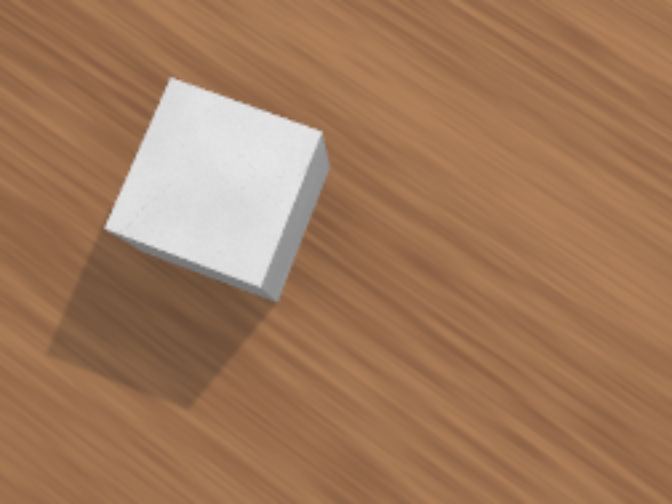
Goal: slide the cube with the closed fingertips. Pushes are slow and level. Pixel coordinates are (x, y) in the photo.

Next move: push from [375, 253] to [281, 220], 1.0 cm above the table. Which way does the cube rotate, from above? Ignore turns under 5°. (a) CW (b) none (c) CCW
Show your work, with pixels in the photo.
In the photo, it goes mostly left.
The center of mass is at [226, 195]. Projected to the push's height, it's at [232, 202].
The push's line passes through the center of mass.
Pushing left, through the center of mass, slides it with almost no turn.
Answer: b
